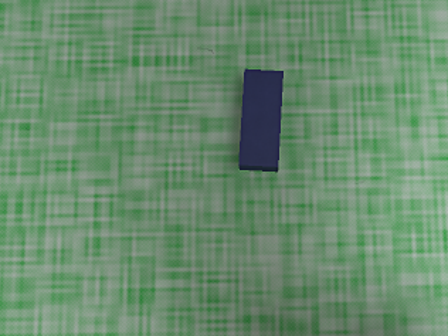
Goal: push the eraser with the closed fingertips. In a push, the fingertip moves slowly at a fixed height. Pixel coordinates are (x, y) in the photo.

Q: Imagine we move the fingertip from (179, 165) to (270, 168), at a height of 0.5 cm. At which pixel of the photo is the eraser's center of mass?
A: (261, 120)

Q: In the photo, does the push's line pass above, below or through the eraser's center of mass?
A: Below it

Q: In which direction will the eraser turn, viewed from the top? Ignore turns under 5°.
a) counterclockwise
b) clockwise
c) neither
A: a
